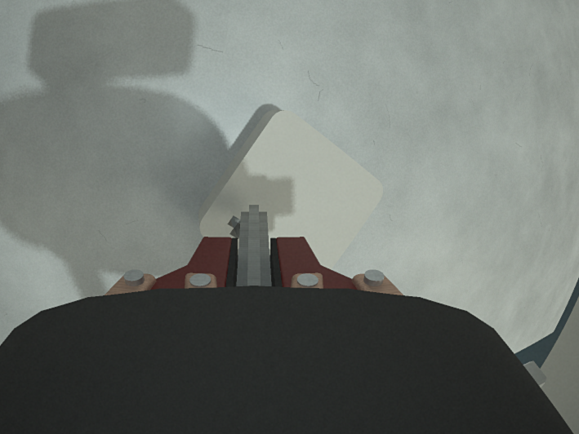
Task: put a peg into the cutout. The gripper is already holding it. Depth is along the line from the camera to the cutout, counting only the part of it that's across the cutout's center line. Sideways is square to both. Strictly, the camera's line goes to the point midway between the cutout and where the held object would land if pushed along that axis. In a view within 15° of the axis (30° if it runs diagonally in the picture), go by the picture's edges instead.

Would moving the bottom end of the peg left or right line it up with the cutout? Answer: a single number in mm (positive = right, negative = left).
-6

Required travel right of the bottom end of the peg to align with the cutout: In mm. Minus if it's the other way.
-6

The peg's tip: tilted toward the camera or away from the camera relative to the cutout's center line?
Toward

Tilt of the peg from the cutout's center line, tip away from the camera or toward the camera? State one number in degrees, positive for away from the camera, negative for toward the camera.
-8

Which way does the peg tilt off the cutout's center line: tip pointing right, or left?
Right

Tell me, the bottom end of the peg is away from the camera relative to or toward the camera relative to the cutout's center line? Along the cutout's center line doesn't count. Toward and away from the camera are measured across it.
Toward

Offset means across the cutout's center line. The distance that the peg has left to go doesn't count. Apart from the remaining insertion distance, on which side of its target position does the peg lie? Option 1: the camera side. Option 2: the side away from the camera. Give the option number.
1

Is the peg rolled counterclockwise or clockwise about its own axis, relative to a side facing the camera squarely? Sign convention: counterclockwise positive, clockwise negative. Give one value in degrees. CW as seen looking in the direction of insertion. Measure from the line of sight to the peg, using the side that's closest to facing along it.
0

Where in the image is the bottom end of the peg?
[253, 214]

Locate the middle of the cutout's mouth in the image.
[241, 226]

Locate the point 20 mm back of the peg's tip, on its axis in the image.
[253, 249]

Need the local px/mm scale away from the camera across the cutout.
2.4

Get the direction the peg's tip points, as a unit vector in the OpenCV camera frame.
[0.00, -0.41, 0.91]

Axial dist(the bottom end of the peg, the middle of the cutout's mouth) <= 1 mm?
No

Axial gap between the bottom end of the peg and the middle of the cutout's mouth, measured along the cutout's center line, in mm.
5 mm

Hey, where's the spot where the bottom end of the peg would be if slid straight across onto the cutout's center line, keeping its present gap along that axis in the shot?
[243, 231]

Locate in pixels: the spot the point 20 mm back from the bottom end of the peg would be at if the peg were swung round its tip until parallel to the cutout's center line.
[267, 235]

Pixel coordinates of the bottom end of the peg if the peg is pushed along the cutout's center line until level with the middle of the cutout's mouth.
[251, 210]
